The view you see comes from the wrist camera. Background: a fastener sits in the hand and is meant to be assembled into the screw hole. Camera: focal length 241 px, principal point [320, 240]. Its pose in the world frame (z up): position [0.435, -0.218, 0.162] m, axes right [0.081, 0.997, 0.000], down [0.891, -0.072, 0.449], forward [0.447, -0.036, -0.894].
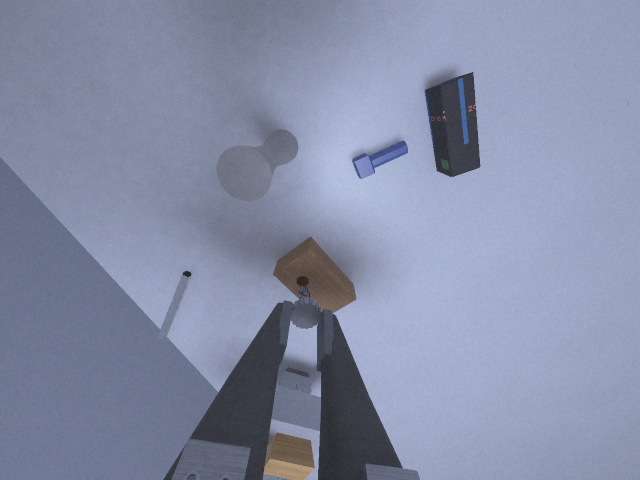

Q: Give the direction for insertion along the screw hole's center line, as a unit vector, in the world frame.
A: [0.00, 0.00, -1.00]
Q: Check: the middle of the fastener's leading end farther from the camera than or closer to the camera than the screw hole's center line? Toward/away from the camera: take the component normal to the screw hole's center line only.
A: farther
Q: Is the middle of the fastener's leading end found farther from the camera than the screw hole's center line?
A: yes
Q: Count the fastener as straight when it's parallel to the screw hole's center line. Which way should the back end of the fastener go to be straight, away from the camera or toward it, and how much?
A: Away from the camera, 6 degrees.
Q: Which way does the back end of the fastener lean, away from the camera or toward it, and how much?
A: Toward the camera, 6 degrees.
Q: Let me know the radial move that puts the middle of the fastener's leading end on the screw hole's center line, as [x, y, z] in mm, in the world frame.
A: [-4.2, -0.8, 0.0]
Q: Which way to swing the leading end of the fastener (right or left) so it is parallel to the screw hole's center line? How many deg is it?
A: right, 6 degrees
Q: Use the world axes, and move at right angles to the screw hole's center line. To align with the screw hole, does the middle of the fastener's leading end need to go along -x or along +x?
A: -x
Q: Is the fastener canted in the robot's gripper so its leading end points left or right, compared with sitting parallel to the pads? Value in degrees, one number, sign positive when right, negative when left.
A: -5
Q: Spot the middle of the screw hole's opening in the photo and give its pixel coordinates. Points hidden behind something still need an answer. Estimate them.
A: [302, 281]
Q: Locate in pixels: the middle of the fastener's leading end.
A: [303, 290]
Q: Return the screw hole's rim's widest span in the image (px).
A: 13 px
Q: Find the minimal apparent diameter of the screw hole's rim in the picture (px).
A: 10 px
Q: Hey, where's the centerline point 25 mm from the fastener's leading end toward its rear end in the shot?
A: [305, 313]
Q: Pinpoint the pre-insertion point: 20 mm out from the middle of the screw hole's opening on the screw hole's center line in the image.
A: [300, 300]
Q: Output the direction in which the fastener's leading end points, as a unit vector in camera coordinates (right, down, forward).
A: [-0.11, -0.36, 0.93]
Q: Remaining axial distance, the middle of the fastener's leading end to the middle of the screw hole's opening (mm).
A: 5 mm
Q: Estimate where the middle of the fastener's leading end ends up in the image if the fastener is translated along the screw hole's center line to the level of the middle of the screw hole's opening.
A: [304, 286]
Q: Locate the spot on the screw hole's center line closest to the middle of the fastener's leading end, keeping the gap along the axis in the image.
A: [302, 285]
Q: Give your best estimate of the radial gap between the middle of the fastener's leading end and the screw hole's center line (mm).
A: 4 mm
